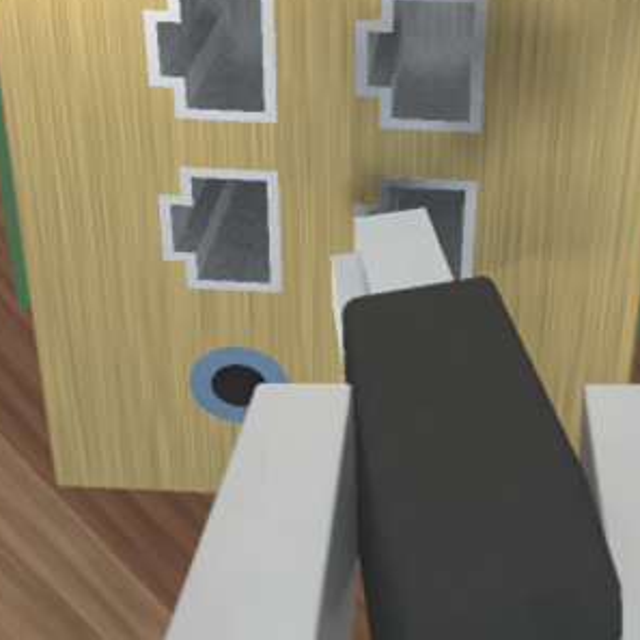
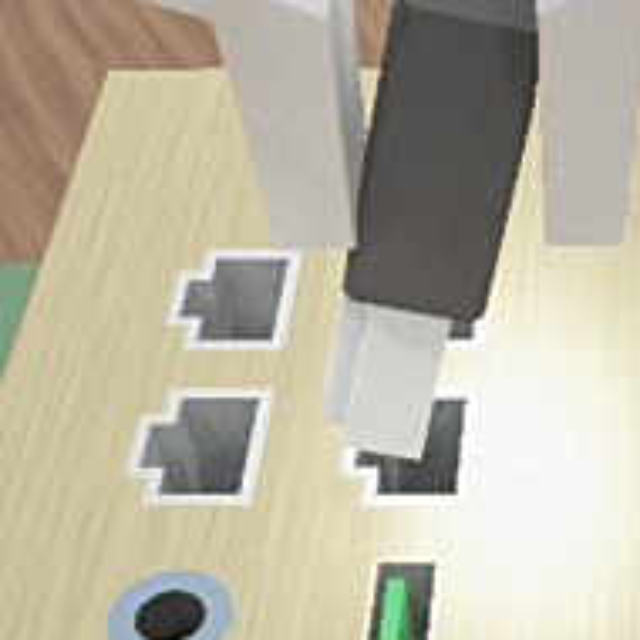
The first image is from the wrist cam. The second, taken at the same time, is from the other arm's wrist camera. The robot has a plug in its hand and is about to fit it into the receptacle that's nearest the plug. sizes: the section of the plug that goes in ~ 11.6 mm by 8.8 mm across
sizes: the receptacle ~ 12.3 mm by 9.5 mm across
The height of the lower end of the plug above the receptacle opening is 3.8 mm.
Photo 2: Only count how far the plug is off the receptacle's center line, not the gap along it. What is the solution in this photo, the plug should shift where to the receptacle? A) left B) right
B
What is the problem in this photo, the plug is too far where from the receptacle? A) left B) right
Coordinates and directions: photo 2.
A
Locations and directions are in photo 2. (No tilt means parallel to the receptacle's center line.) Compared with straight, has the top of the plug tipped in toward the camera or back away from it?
It has tipped 10 degrees back away from the camera.
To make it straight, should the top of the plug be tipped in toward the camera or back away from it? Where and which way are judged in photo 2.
It should be tipped 10 degrees in toward the camera.
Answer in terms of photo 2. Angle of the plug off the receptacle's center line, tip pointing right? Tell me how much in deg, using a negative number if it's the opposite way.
-16
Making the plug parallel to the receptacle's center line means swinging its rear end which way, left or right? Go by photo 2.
left
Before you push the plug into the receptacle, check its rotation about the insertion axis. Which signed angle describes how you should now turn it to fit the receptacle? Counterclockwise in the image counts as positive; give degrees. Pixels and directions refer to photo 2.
-3°
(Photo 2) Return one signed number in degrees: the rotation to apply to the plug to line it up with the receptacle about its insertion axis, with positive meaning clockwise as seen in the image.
3
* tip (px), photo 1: (391, 270)
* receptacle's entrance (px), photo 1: (425, 240)
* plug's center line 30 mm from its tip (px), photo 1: (468, 547)
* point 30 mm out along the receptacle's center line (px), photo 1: (397, 578)
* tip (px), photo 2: (384, 418)
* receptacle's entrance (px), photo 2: (422, 446)
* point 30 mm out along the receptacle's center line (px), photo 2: (390, 176)
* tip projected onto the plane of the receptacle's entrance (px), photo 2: (388, 448)
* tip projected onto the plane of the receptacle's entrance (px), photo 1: (395, 241)
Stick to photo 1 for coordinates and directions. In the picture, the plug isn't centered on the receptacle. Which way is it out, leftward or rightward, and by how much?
Leftward, 2.9 mm
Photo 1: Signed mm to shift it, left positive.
-2.9 mm
